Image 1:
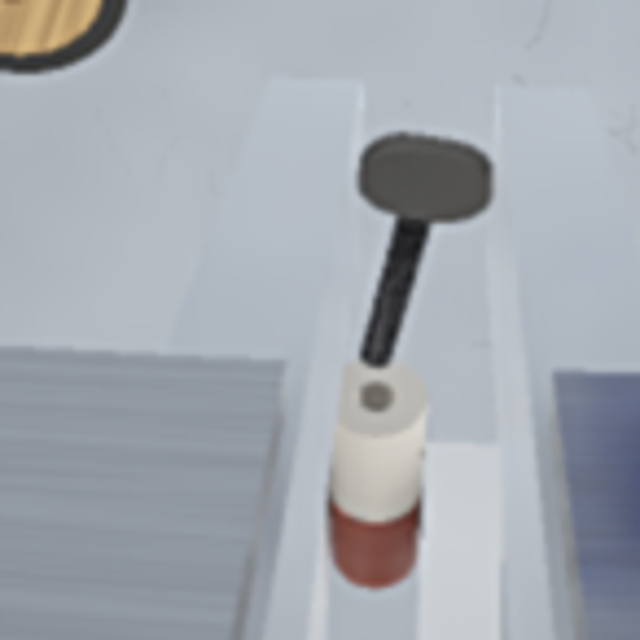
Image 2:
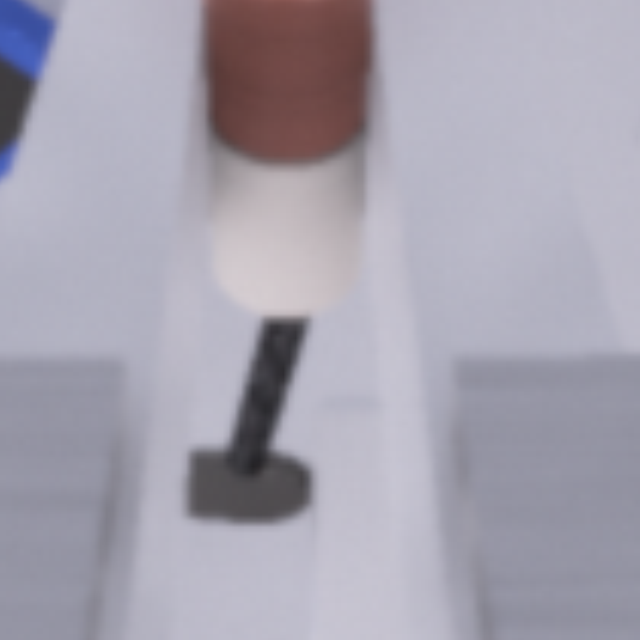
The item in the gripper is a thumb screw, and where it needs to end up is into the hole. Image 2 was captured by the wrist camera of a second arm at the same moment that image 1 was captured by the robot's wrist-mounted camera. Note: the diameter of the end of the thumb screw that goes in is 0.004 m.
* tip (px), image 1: (375, 357)
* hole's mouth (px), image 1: (376, 396)
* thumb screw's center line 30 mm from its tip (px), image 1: (426, 176)
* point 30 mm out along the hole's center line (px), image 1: (379, 223)
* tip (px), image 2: (290, 306)
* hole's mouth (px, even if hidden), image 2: (287, 258)
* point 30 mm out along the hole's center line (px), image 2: (287, 456)
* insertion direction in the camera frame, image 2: [0.00, -0.67, -0.74]
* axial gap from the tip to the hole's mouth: 7.1 mm
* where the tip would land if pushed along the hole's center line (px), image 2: (290, 254)
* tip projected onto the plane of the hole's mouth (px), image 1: (374, 394)
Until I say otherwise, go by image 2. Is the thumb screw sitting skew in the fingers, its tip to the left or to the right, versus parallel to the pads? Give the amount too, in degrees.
right, 10°
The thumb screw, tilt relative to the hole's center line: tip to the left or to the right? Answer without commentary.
right
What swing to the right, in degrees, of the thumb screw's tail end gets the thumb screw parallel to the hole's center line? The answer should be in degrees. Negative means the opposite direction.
+10
